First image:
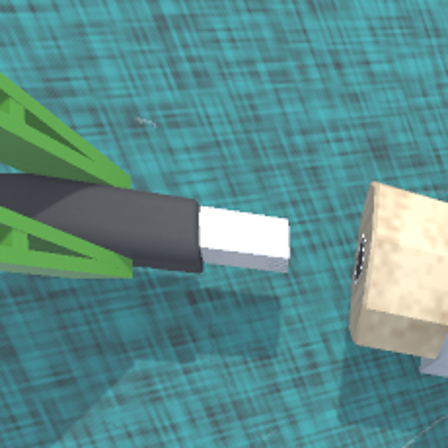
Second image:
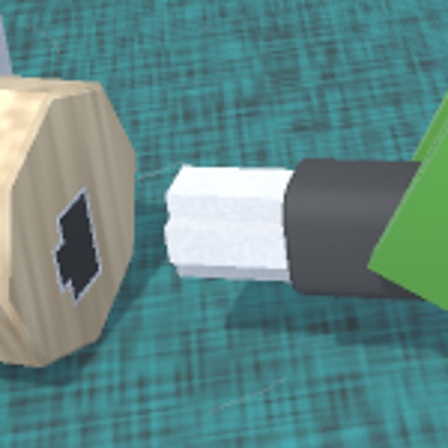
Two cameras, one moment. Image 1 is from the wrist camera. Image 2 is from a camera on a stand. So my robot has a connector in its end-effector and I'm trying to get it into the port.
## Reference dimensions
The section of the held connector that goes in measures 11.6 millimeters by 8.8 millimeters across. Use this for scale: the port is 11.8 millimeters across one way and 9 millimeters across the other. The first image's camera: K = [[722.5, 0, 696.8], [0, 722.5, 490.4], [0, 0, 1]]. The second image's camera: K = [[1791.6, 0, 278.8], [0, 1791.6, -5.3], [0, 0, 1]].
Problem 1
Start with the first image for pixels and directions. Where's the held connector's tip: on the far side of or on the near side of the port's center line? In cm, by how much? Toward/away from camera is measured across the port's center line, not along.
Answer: 0.44 cm to the near side
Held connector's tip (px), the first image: [288, 249]
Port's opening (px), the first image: [359, 263]
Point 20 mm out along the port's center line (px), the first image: [253, 238]
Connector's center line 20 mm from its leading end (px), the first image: [169, 233]
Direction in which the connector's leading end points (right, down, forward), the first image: [0.86, -0.02, 0.52]
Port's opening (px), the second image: [79, 245]
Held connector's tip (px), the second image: [179, 221]
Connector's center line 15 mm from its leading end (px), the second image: [297, 225]
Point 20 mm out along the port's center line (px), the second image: [225, 262]
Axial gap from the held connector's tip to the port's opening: 1.37 cm
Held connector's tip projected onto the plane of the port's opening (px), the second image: [80, 210]
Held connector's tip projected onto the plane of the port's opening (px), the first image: [360, 266]
